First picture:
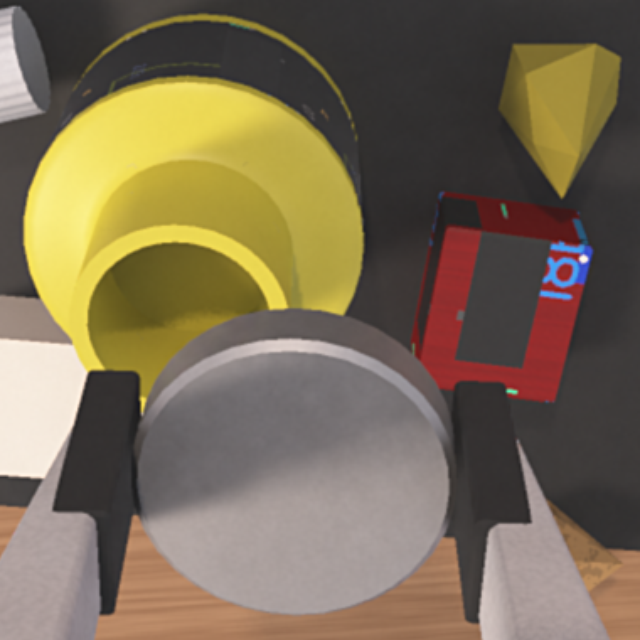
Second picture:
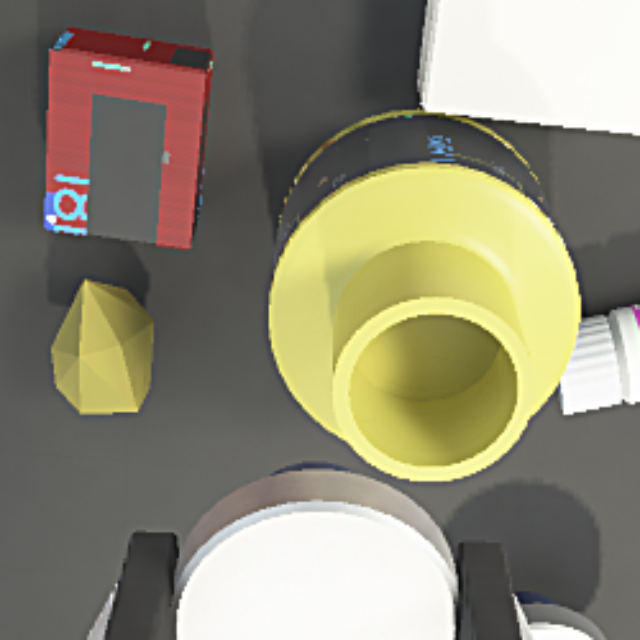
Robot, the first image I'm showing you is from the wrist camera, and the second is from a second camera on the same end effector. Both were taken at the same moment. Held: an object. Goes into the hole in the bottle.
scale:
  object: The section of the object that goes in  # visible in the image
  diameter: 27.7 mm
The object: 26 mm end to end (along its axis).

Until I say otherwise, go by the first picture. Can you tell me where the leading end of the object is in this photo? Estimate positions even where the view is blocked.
x=303, y=380

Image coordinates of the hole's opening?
x=179, y=326

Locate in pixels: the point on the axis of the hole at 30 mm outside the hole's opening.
x=161, y=428

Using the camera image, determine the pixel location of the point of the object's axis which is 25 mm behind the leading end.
x=294, y=482

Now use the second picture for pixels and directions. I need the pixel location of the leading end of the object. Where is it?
x=314, y=523

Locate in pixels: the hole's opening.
x=433, y=393

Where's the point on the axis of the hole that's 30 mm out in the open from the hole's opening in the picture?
x=445, y=483

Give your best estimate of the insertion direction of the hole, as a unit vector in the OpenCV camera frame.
[-0.03, -0.53, 0.85]

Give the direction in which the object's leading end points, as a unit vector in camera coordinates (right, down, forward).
[-0.06, -0.54, 0.84]

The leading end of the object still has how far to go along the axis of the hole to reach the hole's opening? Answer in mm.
29.7 mm

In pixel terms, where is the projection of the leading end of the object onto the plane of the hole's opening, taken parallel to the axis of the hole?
x=317, y=431

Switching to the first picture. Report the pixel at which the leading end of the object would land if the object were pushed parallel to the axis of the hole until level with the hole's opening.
x=305, y=283

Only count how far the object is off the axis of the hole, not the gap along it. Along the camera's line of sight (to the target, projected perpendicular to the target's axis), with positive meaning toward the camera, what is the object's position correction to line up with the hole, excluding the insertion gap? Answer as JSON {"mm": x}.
{"mm": -9.5}

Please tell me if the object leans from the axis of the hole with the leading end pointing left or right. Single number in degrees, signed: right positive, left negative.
2.0

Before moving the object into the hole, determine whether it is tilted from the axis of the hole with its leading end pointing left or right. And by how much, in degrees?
Right, 2.0°
